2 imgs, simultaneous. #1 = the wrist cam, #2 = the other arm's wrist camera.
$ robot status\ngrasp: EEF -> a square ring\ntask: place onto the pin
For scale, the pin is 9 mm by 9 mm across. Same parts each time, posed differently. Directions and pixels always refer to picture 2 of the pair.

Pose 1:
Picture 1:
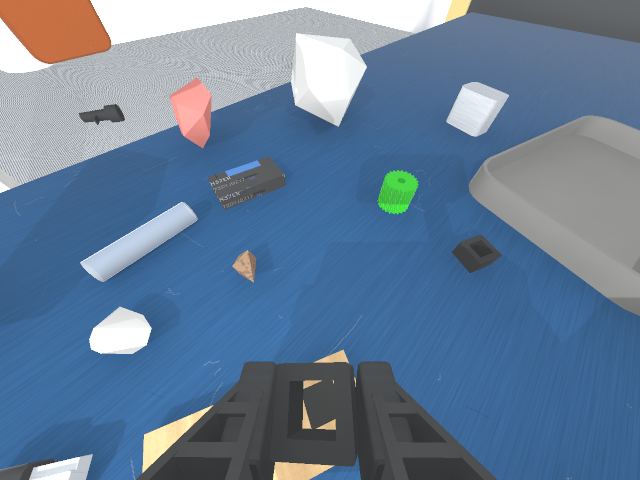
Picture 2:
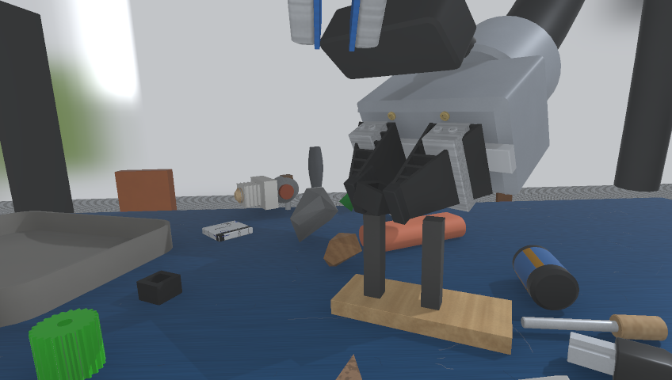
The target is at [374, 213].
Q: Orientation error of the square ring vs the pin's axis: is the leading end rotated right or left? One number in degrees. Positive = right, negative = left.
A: -14
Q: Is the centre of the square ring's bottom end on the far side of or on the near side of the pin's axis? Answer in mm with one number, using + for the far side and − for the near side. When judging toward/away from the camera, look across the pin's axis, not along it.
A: +0.2
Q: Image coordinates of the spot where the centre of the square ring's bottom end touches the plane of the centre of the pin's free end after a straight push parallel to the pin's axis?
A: [374, 213]
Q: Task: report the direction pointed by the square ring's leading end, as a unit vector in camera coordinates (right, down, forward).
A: [-0.21, 0.93, 0.30]

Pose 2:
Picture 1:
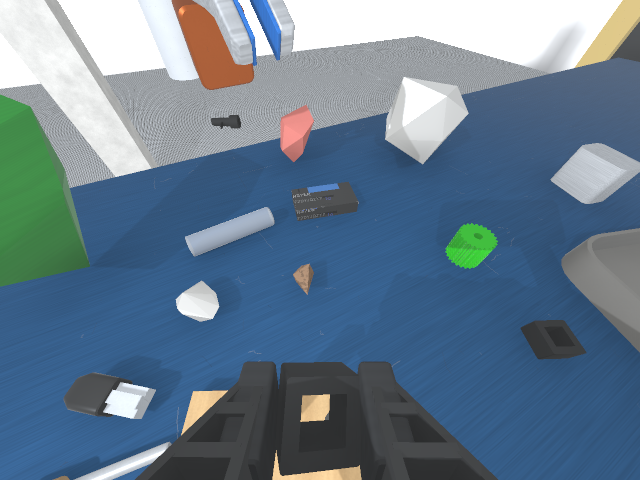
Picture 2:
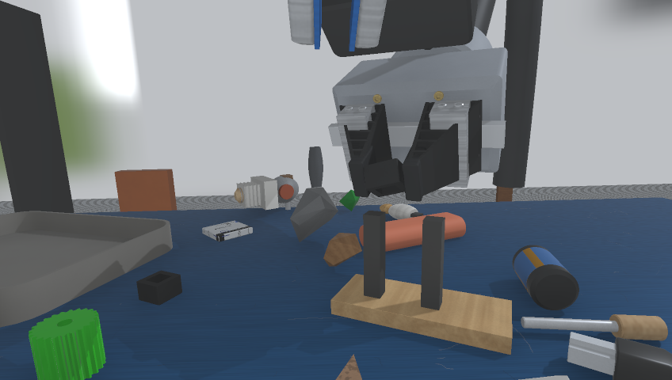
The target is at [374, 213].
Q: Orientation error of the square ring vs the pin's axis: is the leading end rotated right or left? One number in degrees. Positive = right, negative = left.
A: +6
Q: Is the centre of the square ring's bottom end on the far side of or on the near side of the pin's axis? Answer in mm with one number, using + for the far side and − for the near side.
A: -9.4
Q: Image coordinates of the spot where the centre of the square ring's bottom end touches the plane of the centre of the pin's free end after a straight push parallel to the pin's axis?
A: [388, 218]
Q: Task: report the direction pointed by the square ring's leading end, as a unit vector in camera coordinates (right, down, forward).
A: [0.07, 0.95, -0.31]

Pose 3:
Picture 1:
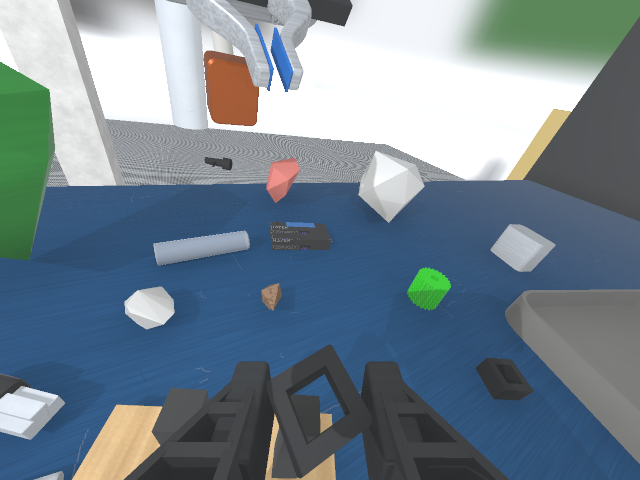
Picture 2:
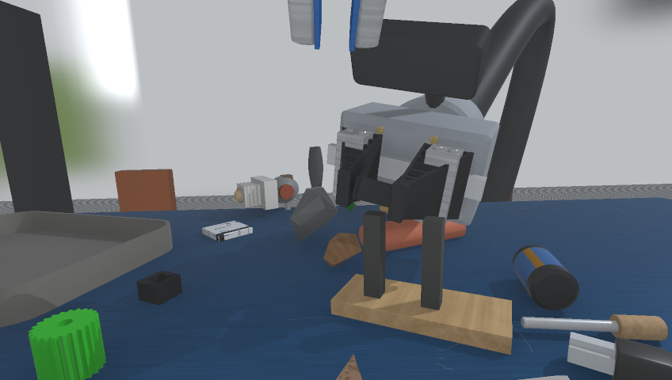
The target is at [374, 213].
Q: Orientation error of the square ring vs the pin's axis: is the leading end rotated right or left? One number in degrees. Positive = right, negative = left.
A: -15
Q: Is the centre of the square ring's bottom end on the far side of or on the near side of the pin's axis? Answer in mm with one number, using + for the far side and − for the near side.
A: +0.8
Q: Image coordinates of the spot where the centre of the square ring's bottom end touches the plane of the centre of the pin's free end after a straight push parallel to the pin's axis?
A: [369, 212]
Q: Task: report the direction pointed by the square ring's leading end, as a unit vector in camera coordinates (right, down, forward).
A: [-0.26, 0.97, 0.02]

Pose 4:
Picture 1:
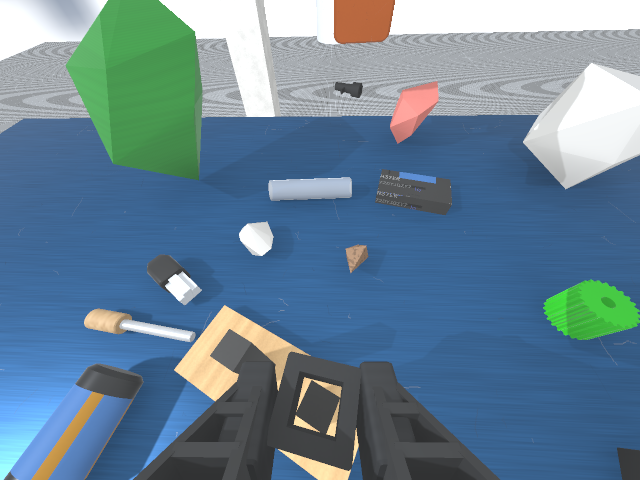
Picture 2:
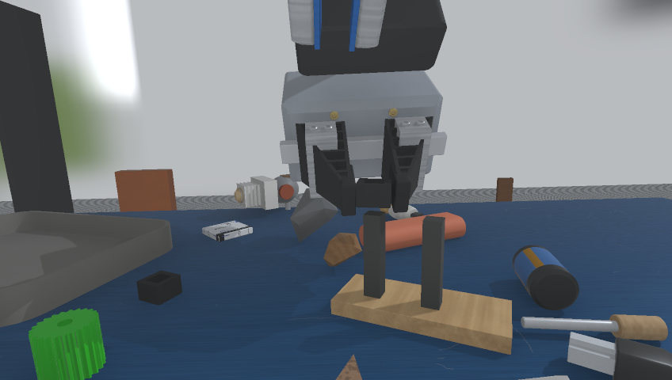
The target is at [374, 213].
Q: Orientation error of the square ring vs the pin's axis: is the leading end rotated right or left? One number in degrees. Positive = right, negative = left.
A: -1
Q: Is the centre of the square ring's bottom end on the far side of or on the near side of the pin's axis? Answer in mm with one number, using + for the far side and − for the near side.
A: -0.2
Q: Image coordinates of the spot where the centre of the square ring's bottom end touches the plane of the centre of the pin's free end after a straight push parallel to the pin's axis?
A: [374, 213]
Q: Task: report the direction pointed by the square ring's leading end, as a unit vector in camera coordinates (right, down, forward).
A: [0.01, 0.98, 0.21]

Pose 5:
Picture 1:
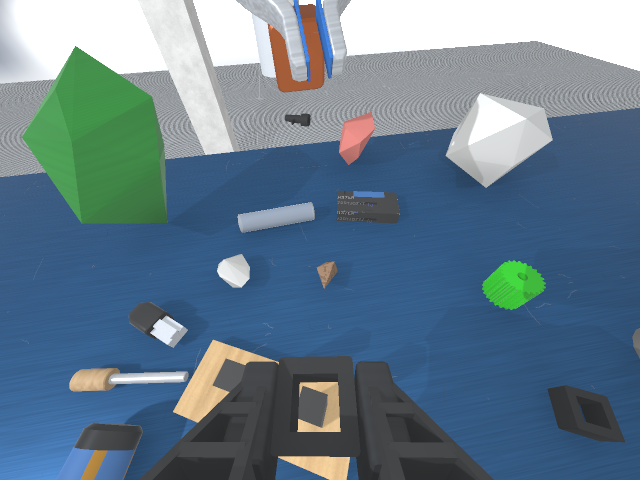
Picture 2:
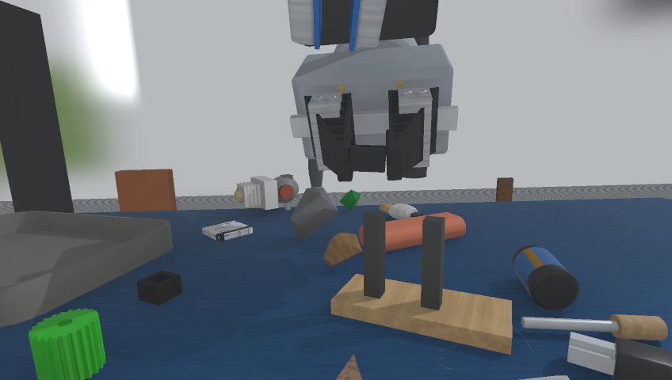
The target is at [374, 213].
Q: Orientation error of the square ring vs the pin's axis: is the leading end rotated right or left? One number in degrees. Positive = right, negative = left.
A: -2
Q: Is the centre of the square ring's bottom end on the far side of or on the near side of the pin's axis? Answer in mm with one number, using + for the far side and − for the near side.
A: +1.7
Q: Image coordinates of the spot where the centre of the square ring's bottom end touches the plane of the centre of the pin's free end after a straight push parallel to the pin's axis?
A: [368, 212]
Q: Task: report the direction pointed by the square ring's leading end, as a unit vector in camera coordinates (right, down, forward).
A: [-0.02, 0.98, 0.21]
